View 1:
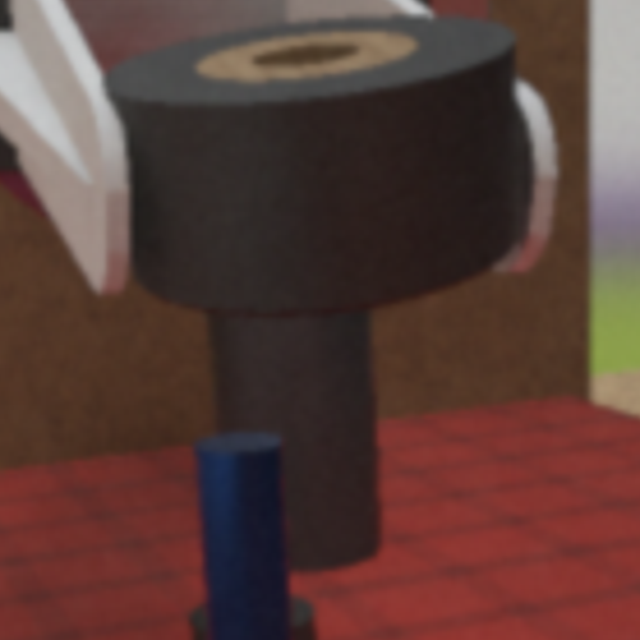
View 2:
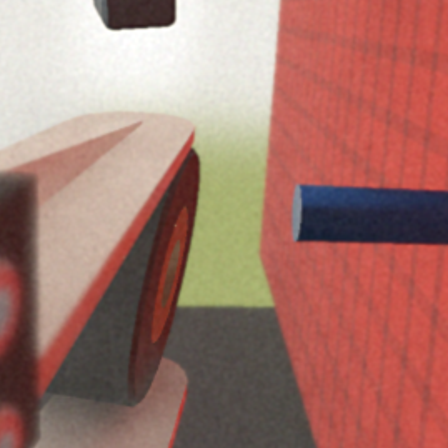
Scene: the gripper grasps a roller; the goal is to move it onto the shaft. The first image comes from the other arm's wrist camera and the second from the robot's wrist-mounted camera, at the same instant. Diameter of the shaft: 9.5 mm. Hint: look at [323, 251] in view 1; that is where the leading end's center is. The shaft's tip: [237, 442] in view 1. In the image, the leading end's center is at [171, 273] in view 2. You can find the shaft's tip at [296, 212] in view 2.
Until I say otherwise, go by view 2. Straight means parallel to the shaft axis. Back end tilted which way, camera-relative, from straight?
Away from the camera.

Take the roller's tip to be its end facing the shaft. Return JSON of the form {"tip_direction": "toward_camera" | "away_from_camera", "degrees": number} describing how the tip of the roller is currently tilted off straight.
{"tip_direction": "toward_camera", "degrees": 8.0}

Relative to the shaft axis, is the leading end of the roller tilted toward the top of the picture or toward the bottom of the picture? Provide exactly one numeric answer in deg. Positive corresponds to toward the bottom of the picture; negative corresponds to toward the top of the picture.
+9.0

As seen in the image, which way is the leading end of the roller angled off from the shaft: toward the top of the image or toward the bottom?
bottom

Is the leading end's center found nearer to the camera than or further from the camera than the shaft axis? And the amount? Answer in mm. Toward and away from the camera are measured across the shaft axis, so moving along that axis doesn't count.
Further, 3.3 mm

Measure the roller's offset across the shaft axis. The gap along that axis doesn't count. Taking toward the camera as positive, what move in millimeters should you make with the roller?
3.3 mm

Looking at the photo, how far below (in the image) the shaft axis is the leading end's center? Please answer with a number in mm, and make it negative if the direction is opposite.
+10.2
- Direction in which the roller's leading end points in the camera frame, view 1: [0.11, 0.88, 0.46]
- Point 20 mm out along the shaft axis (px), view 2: [170, 208]
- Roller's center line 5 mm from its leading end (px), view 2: [139, 267]
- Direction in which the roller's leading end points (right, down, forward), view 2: [0.98, 0.20, 0.08]
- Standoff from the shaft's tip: 19.3 mm
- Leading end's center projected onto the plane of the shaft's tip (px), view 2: [290, 275]
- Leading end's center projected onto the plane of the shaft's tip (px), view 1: [332, 430]

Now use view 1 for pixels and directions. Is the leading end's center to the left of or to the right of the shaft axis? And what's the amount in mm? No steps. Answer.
Right, 10.2 mm

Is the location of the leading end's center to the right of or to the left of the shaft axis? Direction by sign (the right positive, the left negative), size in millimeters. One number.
+10.2
